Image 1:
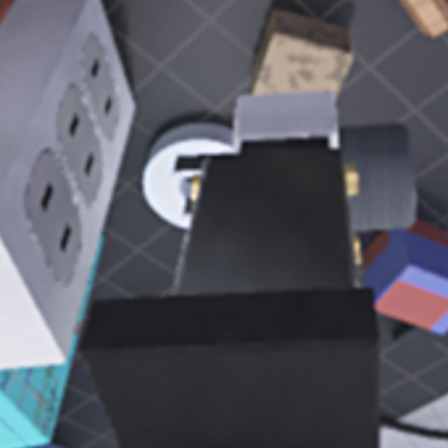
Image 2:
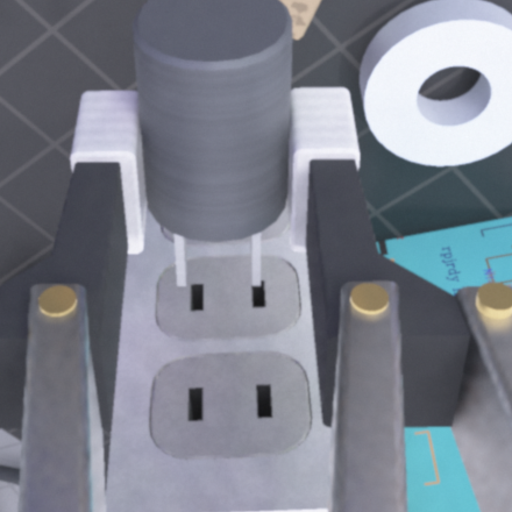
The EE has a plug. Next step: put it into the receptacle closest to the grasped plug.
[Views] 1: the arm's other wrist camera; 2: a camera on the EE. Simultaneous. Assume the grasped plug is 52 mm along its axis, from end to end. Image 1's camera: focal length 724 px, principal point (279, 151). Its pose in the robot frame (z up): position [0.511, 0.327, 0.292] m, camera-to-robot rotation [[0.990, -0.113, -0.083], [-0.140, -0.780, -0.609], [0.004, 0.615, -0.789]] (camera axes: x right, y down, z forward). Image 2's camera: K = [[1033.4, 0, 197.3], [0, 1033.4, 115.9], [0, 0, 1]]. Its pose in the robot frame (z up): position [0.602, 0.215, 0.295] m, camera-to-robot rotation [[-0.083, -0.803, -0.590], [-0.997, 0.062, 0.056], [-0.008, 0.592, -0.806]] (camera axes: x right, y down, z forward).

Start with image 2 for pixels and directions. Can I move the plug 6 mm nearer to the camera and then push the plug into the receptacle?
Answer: No. Swing the plug's back end 2.9° to the left, pivoting on its tip. Then make that move, and guide it straight in.
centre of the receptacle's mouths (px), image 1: (56, 217)
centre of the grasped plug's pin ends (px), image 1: (179, 187)
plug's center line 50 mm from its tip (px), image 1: (399, 175)
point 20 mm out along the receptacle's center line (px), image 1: (143, 208)
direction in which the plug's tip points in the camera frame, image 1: [-1.00, 0.06, 0.07]
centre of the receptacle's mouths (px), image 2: (229, 402)
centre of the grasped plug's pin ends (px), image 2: (218, 274)
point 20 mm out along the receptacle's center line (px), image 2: (222, 328)
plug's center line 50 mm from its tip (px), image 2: (212, 30)
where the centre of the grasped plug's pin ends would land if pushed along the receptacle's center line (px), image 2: (229, 378)
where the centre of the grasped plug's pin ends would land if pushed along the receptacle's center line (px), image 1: (62, 200)
